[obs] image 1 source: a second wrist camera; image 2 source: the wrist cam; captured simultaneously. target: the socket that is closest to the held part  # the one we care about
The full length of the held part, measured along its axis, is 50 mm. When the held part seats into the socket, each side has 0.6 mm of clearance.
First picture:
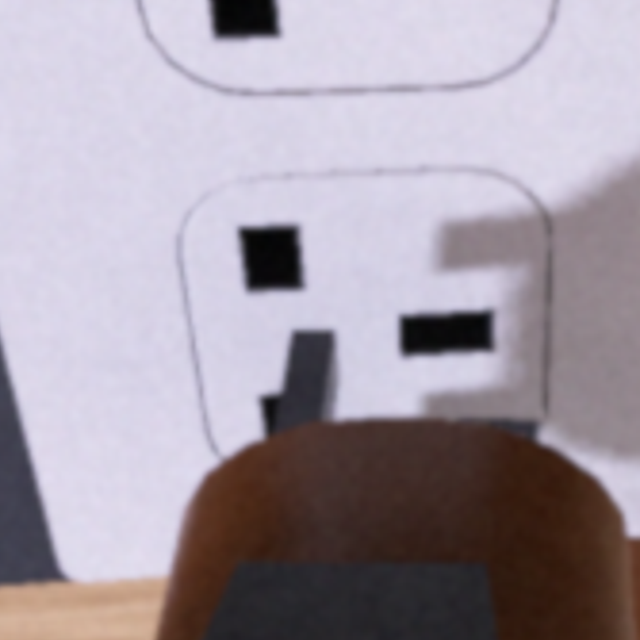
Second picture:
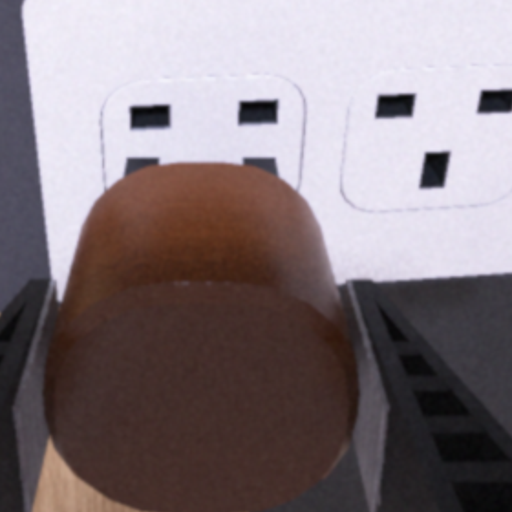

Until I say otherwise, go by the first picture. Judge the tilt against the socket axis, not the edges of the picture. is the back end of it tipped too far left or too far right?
left
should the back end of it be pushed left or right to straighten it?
right
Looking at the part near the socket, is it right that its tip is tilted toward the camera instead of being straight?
Yes
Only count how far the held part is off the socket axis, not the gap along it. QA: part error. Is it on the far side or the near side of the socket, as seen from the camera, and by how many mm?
Far side, 1.8 mm
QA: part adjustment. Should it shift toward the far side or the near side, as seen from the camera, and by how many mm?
Near side, 1.8 mm
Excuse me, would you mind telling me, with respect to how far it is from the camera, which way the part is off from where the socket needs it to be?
Too far from the camera
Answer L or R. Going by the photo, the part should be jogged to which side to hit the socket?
L
